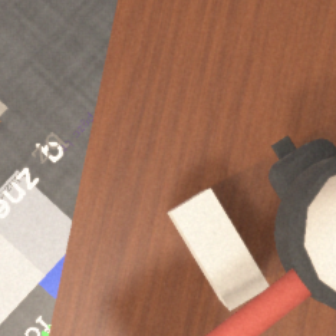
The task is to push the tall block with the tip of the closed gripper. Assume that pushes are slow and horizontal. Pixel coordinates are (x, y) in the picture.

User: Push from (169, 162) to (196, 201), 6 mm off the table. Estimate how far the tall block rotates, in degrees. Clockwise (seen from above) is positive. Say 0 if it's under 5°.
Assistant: 0
